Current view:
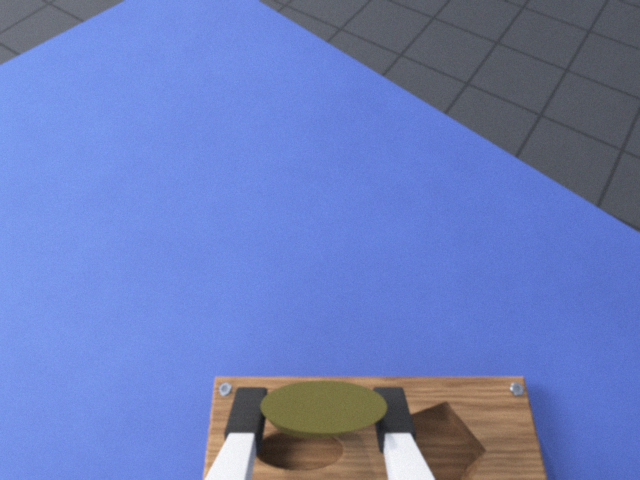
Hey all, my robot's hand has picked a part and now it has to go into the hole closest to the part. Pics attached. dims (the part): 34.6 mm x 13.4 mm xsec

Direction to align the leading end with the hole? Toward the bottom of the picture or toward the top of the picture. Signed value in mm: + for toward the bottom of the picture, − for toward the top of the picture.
+10.7
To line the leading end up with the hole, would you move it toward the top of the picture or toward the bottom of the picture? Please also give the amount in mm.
down, 10.7 mm
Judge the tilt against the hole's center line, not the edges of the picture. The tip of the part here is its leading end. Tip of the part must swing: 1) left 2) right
2
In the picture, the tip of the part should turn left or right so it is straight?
right
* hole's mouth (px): (299, 450)
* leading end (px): (314, 419)
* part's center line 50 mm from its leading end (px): (322, 408)
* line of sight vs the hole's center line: 3°
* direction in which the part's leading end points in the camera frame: [-0.06, 0.46, 0.88]
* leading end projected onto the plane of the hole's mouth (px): (314, 420)
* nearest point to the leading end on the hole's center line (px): (298, 450)
